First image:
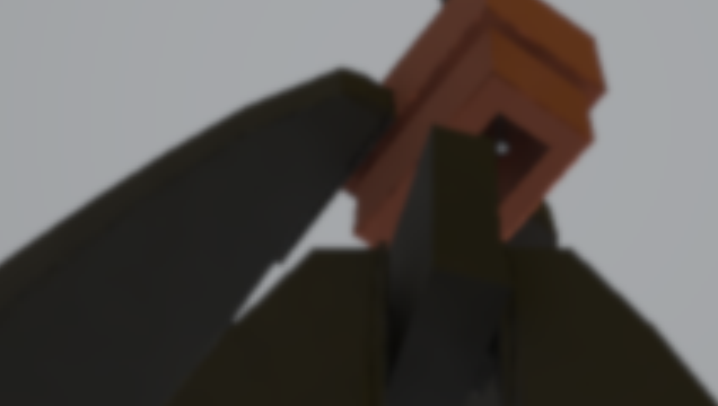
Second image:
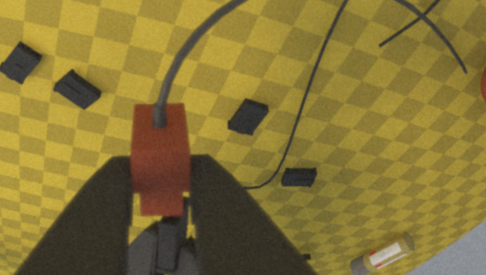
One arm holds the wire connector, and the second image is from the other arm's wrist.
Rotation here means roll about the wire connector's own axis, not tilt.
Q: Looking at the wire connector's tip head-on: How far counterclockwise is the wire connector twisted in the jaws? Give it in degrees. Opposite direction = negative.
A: 16.9
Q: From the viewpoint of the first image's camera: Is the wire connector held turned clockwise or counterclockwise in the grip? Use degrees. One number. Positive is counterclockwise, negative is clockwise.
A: -16.9
